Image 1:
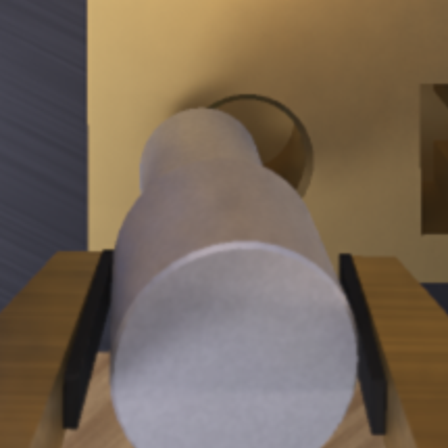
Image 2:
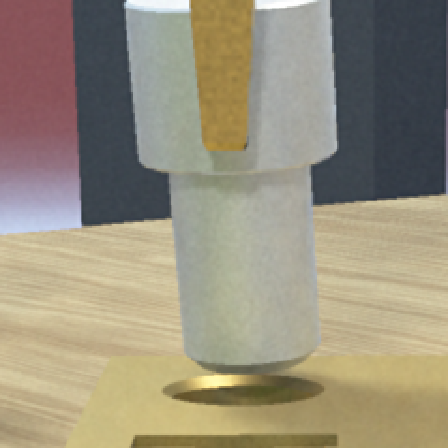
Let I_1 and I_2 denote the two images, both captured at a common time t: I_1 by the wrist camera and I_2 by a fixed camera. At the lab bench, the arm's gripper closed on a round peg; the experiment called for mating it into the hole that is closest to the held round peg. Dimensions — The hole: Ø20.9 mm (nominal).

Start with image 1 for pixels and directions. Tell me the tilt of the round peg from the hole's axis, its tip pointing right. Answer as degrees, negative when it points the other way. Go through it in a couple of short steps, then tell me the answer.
Tip at (198, 161)
50 mm back along its center line: (235, 358)
If it were straight, that would be at (189, 338)
The difference has a component of 45.1 px right
At about 8.85 px/mm, that's 45.1 / 8.85 = 5.1 mm
Its back end leans asin(5.1 / 50) = 6° that way, so its tip points left
Answer: -6
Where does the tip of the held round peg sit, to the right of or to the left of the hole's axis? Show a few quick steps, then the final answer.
Tip at (198, 161), hole at (247, 161)
Gap along the axis ≈ 3.0 mm
Pushed straight in, it lands at (198, 155)
Its miss has a component of 48.3 px left
Scale that way ≈ 5.68 px/mm
Offset = 48.3 / 5.68 = 8.5 mm
Answer: Left
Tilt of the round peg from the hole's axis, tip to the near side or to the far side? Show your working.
If it were straight, the round peg would be seen about 22° from end-on
It's seen about 25° from end-on
Its back end leans 25 - 22 = 3° to the far side, so its tip points to the near side
Answer: Near side
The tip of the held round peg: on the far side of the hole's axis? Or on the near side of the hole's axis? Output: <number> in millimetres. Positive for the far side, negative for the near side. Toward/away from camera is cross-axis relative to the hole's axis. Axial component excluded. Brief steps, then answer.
Image 1: tip at (198, 161), hole at (247, 161)
Image 2: tip at (252, 358), hole at (243, 389)
Let g be the gap along the axis, d the offset away from image 1's camera, and s the offset to the right in image 1
s ≈ -8.5 mm
In image 1 it looks -0.7 mm out along the axis: 0.37 g + 0.93 d + 0.07 s = -0.7
In image 2 it looks 4.5 mm out along the axis: 0.98 g - 0.19 s = 4.5
Solving: g = 2.9 mm, d = -1.3 mm
Answer: -1.3
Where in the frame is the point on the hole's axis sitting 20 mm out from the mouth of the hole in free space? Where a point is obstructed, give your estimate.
(252, 213)
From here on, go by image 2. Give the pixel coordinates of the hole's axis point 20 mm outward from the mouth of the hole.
(240, 249)
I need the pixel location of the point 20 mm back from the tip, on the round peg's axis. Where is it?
(243, 224)
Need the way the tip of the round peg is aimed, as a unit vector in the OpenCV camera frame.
[0.04, 0.92, 0.39]
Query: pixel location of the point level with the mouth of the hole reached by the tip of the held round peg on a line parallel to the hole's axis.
(253, 378)
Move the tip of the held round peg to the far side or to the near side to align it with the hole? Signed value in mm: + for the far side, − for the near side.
-8.5
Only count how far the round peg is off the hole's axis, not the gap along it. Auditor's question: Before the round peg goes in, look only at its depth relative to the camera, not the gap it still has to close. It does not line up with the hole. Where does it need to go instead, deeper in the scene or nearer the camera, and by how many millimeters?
Nearer the camera, 8.5 mm
